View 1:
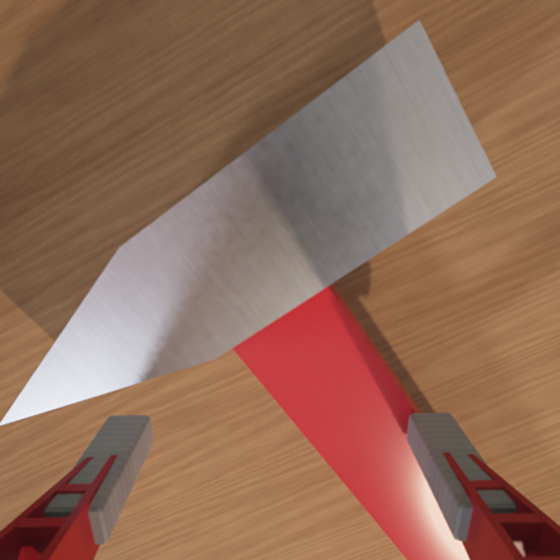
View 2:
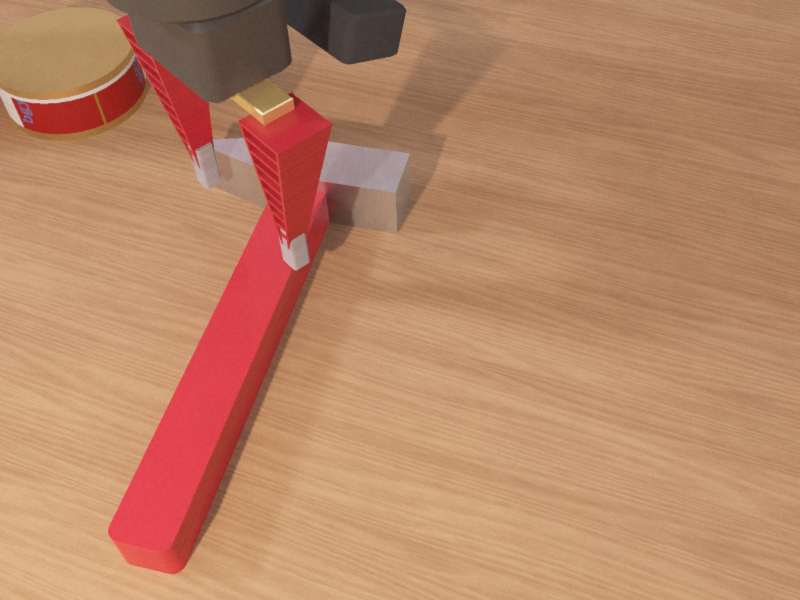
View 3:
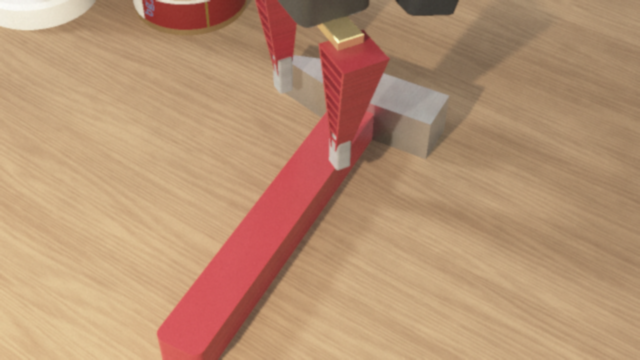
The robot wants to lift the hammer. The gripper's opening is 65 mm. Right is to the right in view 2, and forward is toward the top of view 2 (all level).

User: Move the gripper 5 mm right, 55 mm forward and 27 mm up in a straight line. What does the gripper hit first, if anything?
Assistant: The hammer
